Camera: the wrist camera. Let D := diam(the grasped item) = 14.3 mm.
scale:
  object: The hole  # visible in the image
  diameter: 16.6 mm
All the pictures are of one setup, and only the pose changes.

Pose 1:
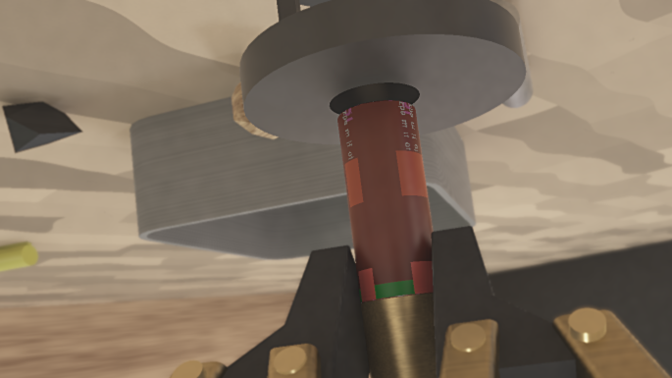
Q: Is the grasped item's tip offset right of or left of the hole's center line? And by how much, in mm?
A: 0.0 mm
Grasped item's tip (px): (376, 113)

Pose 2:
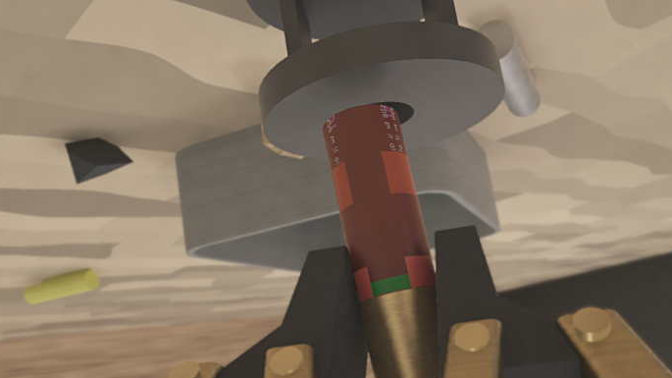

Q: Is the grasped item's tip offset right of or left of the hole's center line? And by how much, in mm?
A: Left, 3.1 mm
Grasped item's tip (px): (359, 121)

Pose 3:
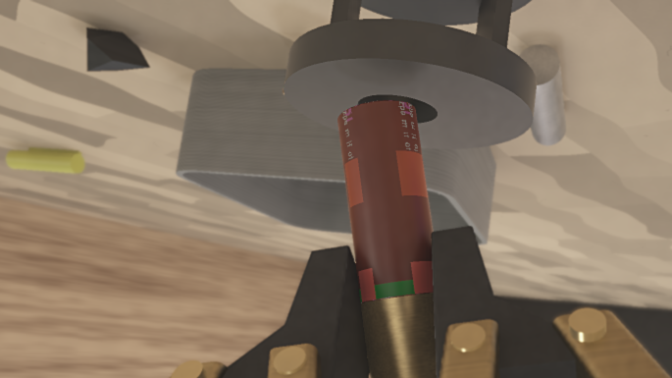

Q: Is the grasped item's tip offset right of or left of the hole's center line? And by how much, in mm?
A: Left, 4.0 mm
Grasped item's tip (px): (376, 113)

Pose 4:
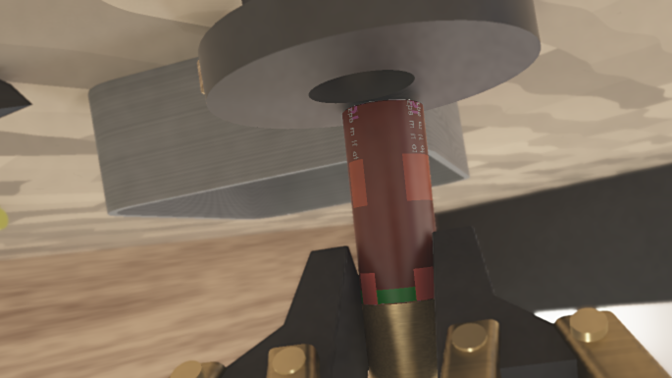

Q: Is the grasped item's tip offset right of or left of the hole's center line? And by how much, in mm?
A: Right, 2.8 mm
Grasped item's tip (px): (382, 108)

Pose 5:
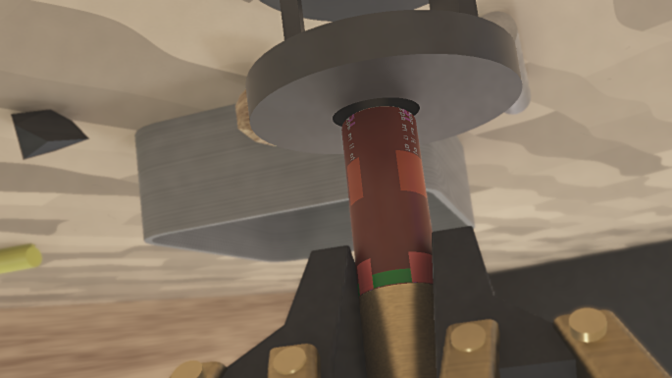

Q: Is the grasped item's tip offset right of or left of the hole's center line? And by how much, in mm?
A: Right, 0.2 mm
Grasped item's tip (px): (378, 125)

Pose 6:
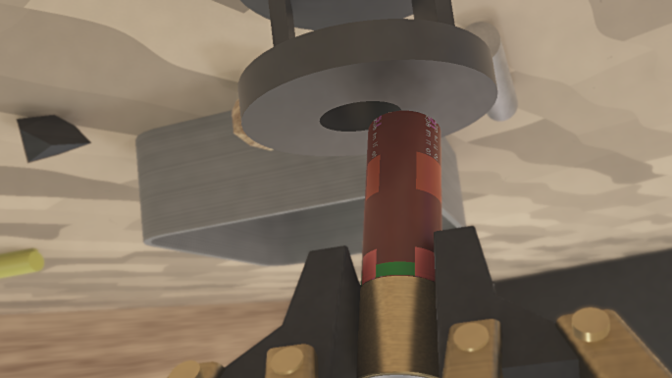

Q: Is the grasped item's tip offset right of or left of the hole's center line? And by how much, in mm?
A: Right, 8.2 mm
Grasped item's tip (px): (404, 131)

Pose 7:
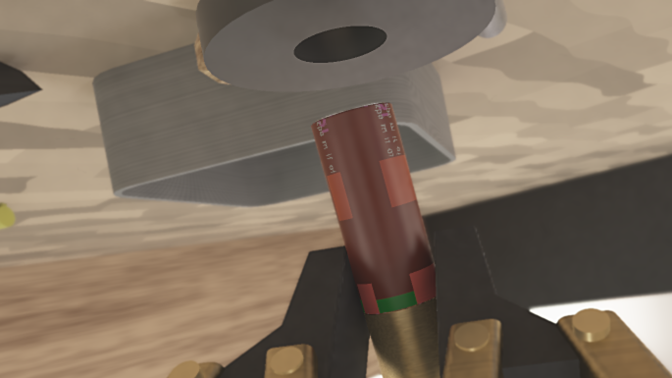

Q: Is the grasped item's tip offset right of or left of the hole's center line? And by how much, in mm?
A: Left, 0.5 mm
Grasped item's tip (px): (350, 113)

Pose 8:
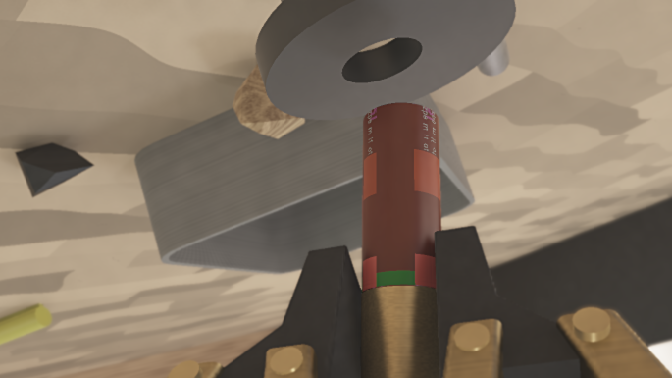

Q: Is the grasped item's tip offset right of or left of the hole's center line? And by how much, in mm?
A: Left, 0.3 mm
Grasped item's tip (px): (400, 120)
